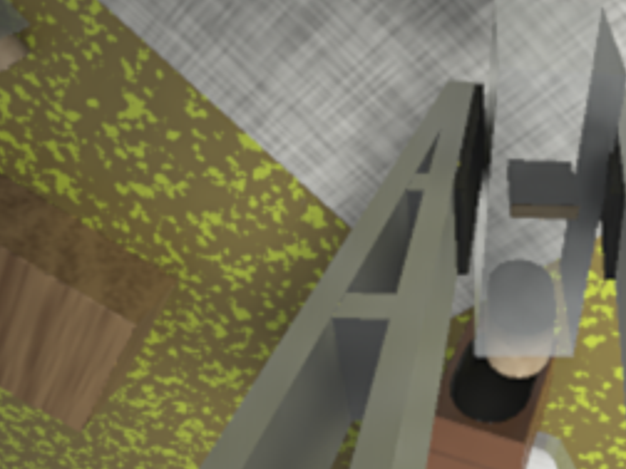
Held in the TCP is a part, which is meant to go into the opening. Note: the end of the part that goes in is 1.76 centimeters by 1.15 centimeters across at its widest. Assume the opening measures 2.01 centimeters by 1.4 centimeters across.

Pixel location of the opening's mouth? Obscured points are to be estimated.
[496, 373]
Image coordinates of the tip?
[516, 338]
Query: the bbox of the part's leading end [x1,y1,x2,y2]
[486, 303, 547, 376]
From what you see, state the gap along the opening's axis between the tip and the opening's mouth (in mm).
9 mm
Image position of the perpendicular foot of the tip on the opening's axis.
[500, 340]
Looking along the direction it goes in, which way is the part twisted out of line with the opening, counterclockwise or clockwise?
It's twisted 20° counterclockwise out of line.
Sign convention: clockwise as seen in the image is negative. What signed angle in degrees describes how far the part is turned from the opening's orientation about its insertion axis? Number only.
20
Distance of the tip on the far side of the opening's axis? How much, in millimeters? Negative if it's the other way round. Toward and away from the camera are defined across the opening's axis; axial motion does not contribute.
1
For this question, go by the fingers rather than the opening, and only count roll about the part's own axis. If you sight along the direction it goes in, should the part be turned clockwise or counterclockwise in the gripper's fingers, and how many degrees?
Clockwise, 6 degrees
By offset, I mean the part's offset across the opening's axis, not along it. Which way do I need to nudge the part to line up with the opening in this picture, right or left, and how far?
Left, 3 mm
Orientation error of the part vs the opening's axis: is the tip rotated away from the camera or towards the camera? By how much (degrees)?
0°
